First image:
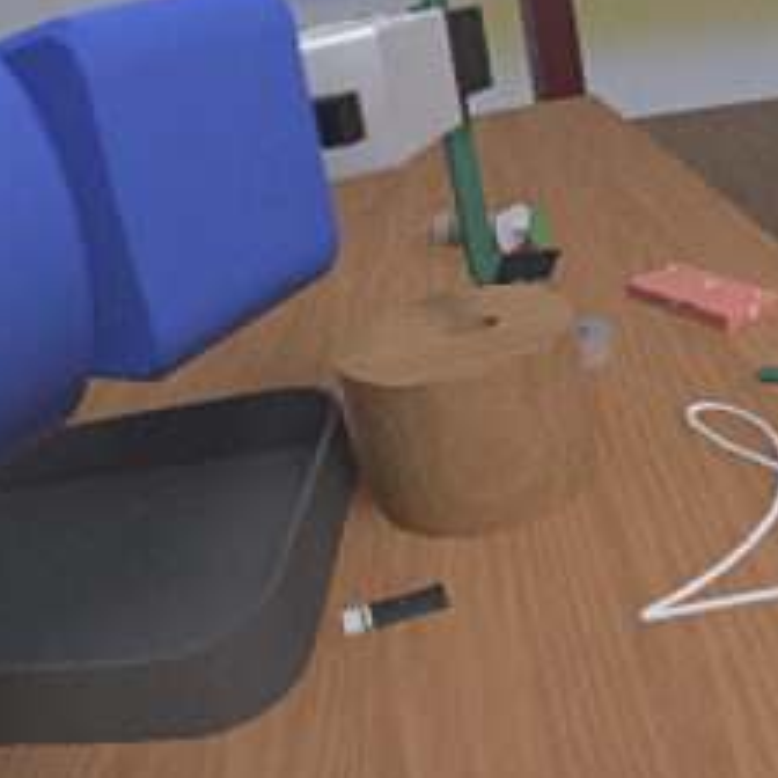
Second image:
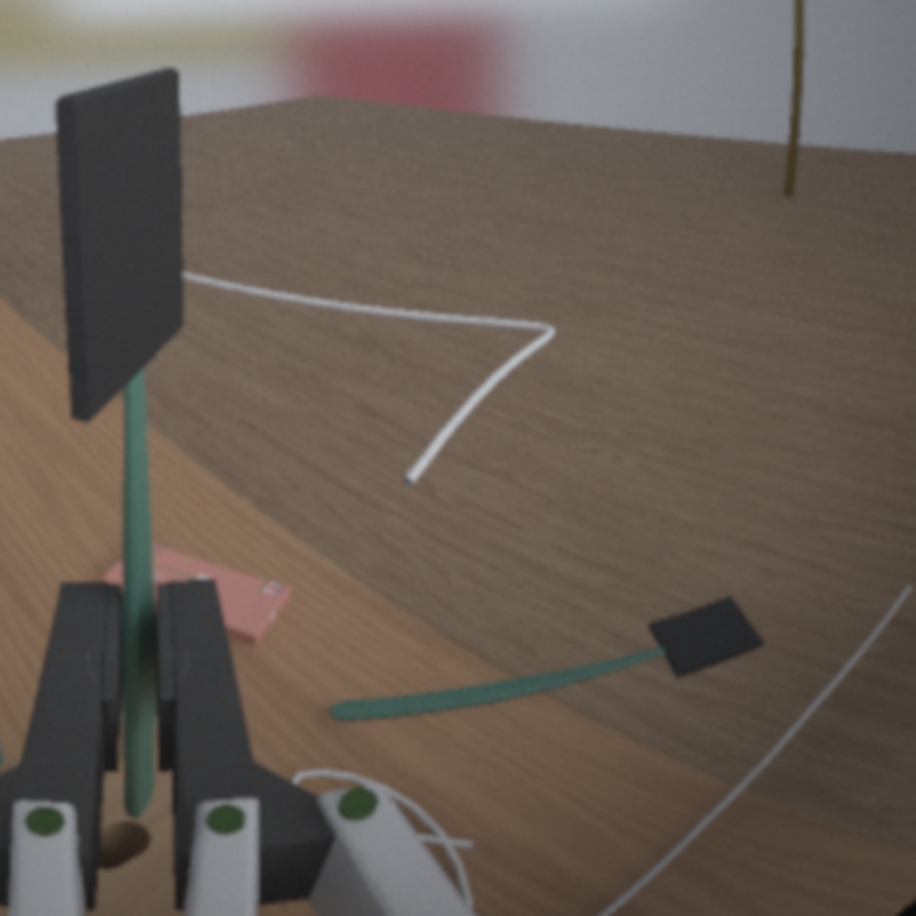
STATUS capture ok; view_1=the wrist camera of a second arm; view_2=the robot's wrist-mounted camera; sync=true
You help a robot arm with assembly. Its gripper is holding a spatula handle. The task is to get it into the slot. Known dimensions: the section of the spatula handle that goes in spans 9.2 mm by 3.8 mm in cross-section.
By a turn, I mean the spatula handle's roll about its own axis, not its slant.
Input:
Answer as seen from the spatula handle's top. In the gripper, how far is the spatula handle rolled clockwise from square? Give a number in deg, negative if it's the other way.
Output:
+25.1
